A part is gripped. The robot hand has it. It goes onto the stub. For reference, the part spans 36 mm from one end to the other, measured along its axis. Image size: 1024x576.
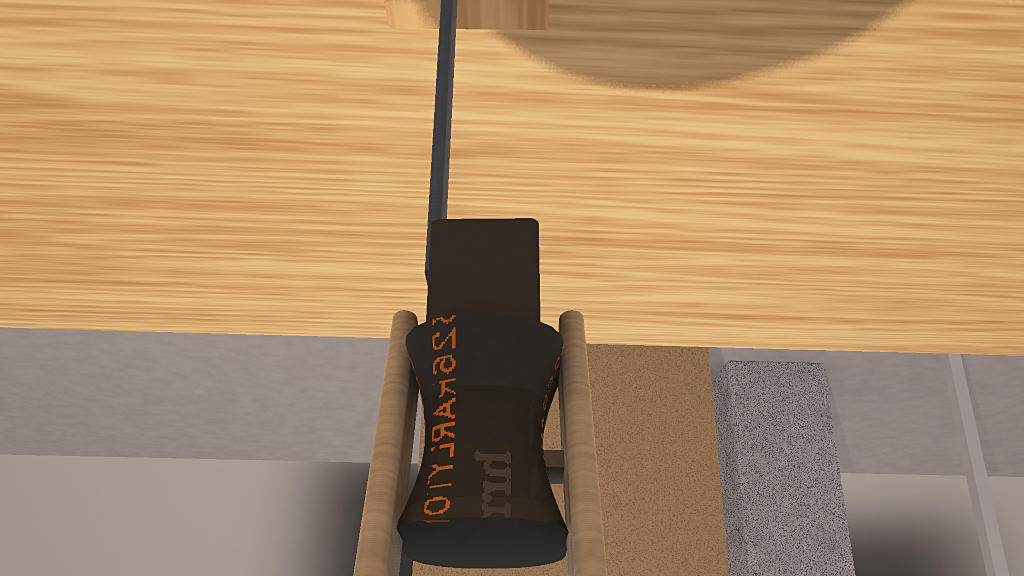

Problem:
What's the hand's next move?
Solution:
Swing the part's rear end 4° further from the camera, pivoting on its leading end. Shift the part 7.1 mm to the left and 9.8 mm further from the camera. Then guide it straight on.
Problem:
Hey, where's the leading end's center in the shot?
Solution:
[488, 260]
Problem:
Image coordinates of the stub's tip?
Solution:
[434, 284]
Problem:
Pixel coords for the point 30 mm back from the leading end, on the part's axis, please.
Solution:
[484, 491]
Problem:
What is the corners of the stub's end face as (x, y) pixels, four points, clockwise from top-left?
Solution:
[424, 269], [438, 269], [443, 298], [430, 298]
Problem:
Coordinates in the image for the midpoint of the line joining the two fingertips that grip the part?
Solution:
[488, 337]
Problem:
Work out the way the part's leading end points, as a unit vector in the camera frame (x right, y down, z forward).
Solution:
[0.00, -0.88, 0.47]
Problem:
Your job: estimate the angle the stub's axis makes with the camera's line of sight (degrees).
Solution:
65°
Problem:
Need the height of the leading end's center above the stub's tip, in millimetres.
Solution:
0.8 mm
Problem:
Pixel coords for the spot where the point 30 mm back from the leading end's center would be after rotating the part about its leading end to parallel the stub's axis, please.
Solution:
[481, 495]
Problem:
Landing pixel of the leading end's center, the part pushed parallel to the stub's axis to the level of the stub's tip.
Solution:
[488, 255]
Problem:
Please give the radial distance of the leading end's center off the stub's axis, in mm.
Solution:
12.1 mm
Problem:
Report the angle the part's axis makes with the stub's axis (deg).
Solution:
4°
